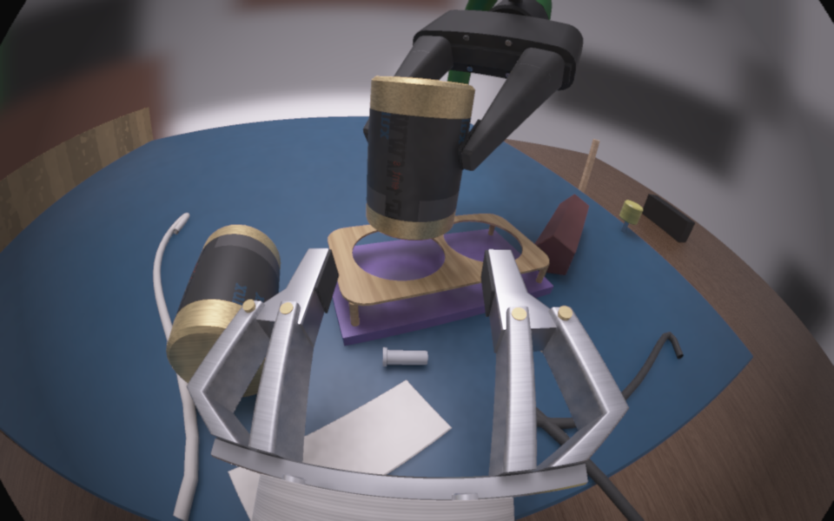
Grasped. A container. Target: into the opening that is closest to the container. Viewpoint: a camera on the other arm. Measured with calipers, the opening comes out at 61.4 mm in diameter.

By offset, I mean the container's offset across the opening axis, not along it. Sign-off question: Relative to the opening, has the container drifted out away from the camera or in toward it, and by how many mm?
Out away from the camera, 3.0 mm
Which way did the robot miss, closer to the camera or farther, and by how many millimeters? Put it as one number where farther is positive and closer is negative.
+3.0 mm
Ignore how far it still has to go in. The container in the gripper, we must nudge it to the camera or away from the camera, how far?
To the camera, 3.0 mm.
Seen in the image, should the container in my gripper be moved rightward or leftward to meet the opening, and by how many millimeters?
Leftward, 5.6 mm
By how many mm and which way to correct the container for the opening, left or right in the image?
5.6 mm left
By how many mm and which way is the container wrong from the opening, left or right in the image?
5.6 mm right
